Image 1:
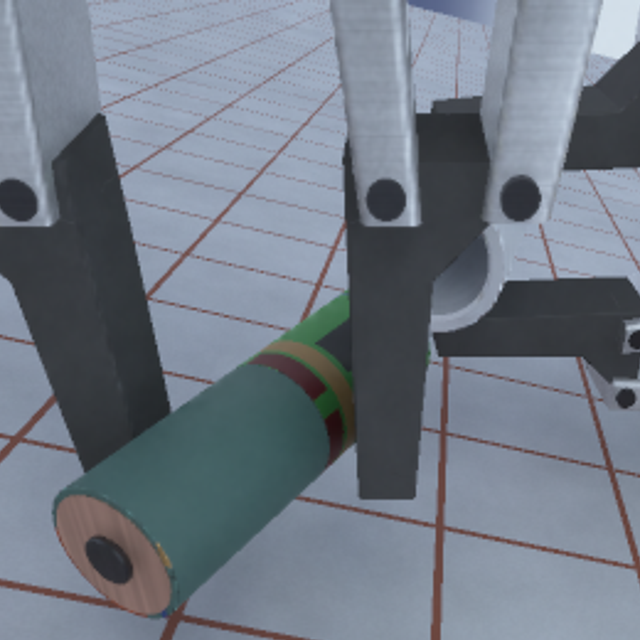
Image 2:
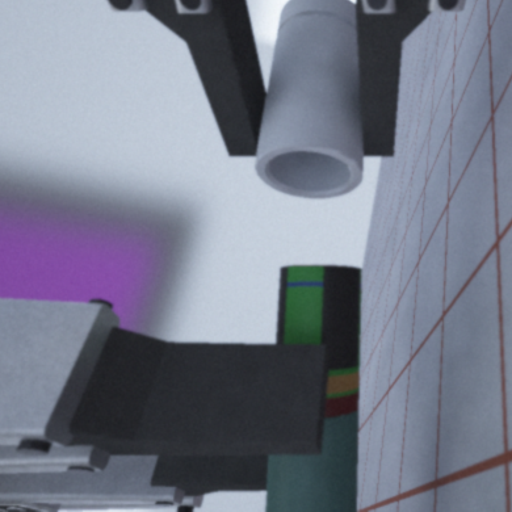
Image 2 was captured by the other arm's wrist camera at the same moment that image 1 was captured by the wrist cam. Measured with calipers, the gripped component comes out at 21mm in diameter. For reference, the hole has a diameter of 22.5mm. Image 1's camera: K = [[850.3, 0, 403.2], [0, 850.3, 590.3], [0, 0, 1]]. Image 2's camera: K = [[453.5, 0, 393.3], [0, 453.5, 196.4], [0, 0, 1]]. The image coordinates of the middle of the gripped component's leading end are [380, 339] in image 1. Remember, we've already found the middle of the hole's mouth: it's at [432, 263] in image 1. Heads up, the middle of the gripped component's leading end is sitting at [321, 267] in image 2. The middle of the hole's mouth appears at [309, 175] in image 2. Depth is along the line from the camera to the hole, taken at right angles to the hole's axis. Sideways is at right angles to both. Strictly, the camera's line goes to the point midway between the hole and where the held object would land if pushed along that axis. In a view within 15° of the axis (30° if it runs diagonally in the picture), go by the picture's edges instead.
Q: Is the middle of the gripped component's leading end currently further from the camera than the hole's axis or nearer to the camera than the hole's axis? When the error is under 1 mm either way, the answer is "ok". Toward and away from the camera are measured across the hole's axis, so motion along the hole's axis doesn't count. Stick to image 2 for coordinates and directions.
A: Further

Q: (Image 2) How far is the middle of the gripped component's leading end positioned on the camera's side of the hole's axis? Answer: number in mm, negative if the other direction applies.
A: -3

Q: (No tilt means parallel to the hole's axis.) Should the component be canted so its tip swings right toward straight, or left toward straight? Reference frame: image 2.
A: Right

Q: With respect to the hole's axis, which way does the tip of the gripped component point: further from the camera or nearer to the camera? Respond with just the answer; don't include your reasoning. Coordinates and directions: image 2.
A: Nearer

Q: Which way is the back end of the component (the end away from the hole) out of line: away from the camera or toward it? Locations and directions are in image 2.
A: Away from the camera
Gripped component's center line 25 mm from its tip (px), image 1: [304, 401]
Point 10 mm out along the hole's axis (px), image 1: [421, 283]
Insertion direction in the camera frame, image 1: [0.25, -0.66, 0.71]
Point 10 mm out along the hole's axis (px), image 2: [306, 207]
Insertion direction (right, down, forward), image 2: [0.00, -0.89, 0.46]
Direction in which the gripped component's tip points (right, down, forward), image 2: [0.00, -0.97, 0.22]
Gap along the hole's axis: 25 mm
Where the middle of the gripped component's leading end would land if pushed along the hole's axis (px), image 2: [328, 182]
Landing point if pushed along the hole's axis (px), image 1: [413, 283]
